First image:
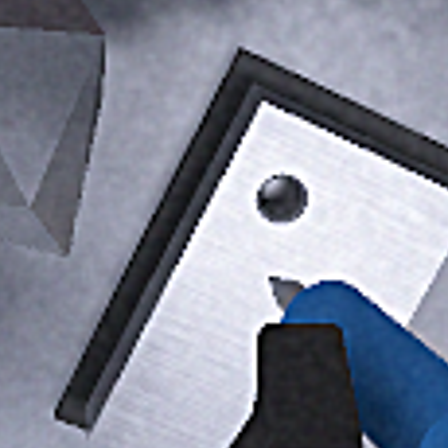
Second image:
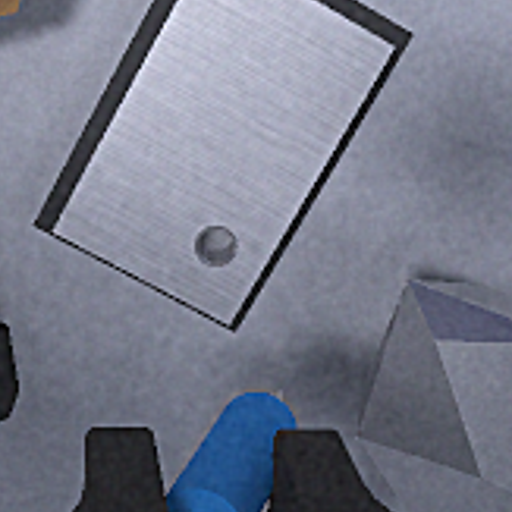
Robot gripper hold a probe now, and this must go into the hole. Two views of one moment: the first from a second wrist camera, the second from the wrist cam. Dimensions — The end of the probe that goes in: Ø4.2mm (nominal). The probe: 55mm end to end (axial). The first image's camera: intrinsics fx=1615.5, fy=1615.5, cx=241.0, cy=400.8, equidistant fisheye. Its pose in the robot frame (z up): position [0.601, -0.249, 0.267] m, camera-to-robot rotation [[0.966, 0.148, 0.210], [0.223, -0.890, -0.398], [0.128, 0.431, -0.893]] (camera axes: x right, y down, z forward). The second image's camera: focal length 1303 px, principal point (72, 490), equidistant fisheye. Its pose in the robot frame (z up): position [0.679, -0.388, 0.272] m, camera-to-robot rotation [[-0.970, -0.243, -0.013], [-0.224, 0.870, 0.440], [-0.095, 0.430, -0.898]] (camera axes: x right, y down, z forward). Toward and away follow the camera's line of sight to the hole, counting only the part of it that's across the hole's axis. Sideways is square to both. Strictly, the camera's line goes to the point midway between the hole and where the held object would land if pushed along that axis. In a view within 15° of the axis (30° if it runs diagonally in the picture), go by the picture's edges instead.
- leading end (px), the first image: (271, 278)
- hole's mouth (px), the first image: (282, 199)
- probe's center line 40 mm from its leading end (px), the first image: (411, 404)
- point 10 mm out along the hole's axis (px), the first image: (291, 219)
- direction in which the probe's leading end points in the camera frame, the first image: [-0.37, -0.41, 0.84]
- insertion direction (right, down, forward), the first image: [-0.13, -0.43, 0.89]
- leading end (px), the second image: (280, 391)
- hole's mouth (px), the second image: (216, 246)
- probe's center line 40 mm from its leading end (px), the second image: (222, 491)
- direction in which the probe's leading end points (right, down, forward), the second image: [0.34, -0.40, 0.85]
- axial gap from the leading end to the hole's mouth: 57.5 mm
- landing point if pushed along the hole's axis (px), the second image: (265, 290)
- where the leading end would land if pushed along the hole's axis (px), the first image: (219, 150)

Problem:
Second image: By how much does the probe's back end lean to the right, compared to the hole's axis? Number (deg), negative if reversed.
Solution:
-14

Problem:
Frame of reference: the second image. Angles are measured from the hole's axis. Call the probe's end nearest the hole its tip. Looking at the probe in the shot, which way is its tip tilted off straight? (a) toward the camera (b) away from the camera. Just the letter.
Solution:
b

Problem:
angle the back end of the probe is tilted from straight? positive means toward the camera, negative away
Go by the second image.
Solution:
+2°

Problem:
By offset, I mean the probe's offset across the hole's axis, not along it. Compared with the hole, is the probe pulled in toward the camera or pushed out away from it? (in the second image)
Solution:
Pushed out

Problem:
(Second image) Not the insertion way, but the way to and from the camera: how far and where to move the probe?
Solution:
10.2 mm closer to the camera

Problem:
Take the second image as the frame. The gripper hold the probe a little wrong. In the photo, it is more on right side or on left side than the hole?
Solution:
Right side

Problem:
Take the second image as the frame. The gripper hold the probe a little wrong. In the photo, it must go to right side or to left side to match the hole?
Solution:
Left side
